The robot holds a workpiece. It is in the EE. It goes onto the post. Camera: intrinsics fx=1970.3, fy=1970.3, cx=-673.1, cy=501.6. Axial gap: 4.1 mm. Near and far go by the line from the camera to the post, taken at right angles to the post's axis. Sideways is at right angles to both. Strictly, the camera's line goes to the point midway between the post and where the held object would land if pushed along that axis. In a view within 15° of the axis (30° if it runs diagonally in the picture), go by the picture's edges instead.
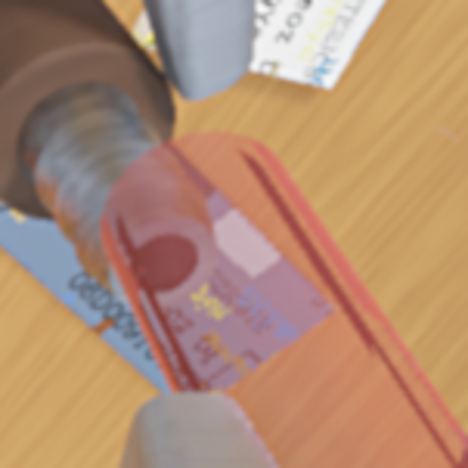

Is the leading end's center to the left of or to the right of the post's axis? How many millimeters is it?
3.4 mm right
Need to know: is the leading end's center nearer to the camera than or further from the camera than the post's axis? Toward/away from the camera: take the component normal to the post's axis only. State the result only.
nearer
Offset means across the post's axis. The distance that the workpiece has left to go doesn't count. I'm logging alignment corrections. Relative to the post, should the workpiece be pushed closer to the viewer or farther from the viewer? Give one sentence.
It should be pushed farther from the viewer.
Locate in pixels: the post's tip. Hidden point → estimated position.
[163, 263]
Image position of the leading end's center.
[194, 212]
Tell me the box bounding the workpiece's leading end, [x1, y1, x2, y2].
[99, 129, 289, 290]
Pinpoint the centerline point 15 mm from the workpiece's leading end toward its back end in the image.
[259, 326]
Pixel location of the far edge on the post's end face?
[188, 298]
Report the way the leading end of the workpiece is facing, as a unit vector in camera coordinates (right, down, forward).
[0.09, -0.58, 0.81]
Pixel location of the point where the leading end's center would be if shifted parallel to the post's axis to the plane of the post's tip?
[174, 185]
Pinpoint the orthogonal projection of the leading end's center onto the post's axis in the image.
[182, 292]
